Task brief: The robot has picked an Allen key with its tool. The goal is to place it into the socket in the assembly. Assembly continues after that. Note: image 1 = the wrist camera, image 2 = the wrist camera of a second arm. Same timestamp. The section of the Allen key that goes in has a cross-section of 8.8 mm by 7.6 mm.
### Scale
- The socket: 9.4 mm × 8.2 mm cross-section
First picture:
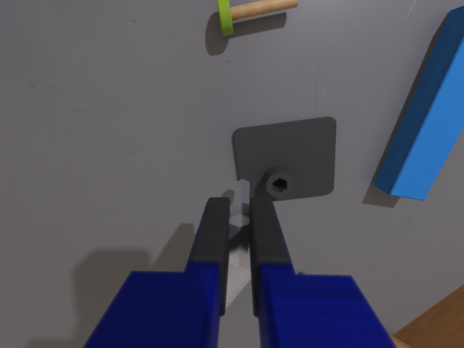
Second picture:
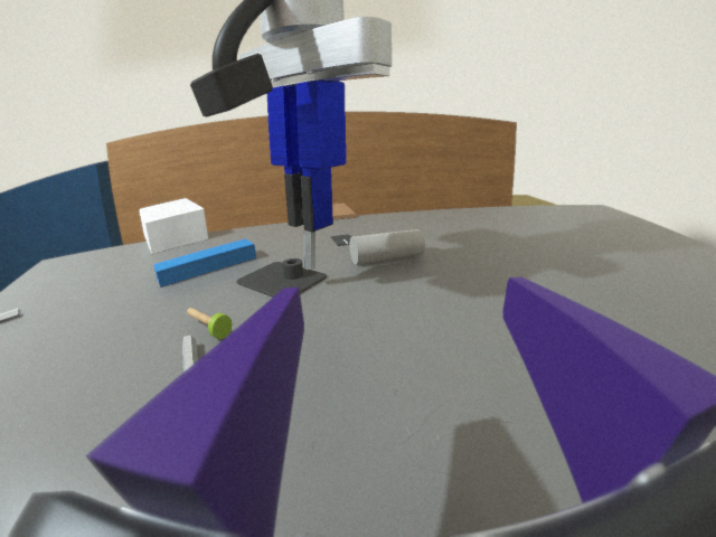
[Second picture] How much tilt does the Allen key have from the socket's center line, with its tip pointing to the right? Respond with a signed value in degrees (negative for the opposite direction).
-4
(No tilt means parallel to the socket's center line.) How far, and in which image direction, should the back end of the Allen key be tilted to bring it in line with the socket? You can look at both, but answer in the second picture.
4° to the left
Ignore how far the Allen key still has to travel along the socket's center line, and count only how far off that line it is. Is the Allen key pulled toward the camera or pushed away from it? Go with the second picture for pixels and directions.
pulled
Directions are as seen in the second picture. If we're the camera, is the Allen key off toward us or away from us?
toward us
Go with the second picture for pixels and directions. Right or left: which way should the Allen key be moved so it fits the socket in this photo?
left
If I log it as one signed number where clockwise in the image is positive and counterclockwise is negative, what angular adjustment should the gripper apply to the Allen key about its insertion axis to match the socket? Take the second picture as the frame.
-7°
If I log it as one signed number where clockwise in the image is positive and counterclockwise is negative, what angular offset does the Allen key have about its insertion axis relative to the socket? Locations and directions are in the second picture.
7°
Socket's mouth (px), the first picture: (280, 185)
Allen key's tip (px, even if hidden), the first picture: (242, 185)
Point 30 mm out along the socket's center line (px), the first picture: (294, 212)
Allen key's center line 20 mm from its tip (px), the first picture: (241, 202)
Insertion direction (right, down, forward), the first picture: [-0.01, -0.35, 0.94]
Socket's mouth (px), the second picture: (292, 261)
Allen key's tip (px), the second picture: (309, 267)
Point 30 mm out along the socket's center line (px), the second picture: (288, 225)
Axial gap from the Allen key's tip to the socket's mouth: 0.5 mm
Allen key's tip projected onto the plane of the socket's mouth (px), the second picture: (309, 268)
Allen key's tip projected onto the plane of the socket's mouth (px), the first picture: (242, 185)
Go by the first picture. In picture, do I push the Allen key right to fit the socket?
Yes
